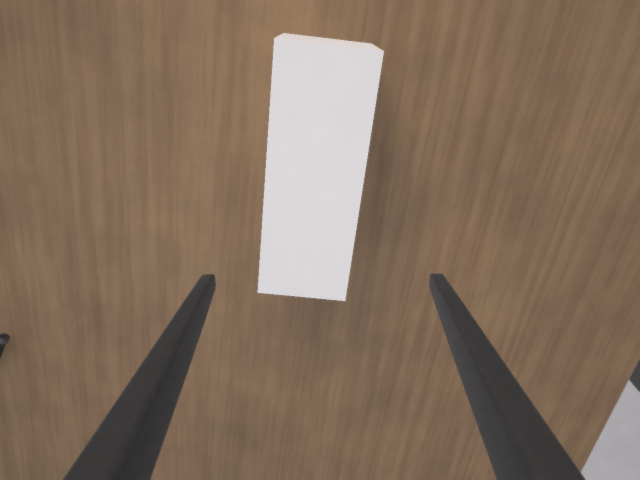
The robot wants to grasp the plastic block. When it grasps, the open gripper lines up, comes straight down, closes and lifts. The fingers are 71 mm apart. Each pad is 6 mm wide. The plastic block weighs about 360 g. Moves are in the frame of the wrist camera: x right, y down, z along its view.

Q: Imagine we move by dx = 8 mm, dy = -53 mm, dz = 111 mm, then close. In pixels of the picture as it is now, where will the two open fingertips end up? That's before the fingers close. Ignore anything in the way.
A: (272, 170) and (399, 169)

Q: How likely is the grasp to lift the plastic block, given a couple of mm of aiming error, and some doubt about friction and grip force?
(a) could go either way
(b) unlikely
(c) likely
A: a

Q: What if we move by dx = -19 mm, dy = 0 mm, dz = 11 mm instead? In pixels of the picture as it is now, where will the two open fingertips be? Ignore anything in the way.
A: (168, 278) and (369, 277)

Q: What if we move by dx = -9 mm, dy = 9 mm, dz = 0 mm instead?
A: (189, 307) and (403, 306)
